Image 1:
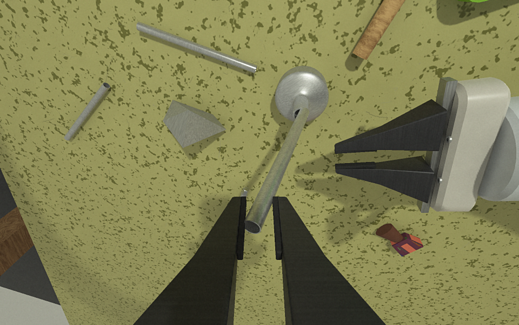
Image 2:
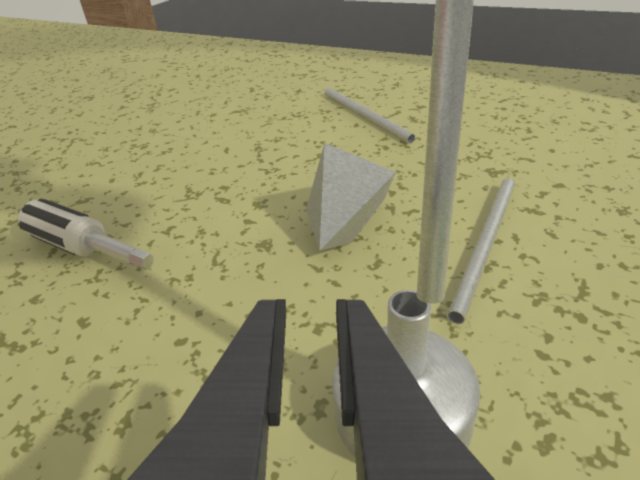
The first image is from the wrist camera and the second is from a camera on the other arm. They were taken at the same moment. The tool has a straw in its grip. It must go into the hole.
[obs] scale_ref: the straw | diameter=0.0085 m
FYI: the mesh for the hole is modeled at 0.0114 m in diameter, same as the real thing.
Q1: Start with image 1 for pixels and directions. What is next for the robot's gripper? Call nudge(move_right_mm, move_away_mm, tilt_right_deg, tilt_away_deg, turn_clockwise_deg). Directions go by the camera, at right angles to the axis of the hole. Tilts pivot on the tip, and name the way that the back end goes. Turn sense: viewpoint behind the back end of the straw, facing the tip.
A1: nudge(-3.1, 5.9, 10, 1, 0)
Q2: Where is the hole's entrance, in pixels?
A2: (300, 115)
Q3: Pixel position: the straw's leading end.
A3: (304, 112)
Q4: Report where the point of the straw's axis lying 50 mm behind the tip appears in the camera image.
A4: (291, 140)
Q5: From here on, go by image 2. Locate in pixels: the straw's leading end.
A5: (430, 295)
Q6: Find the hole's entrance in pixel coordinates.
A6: (409, 303)
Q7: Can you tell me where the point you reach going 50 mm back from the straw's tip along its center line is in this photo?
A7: (443, 138)
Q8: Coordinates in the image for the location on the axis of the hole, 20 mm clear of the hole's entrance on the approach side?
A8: (412, 257)
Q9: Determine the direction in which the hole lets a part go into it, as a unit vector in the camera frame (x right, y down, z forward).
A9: [0.08, 0.80, 0.60]
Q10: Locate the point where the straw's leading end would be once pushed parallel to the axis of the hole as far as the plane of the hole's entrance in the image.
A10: (428, 311)
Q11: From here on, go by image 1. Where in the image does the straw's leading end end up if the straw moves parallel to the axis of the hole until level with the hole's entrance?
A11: (304, 108)
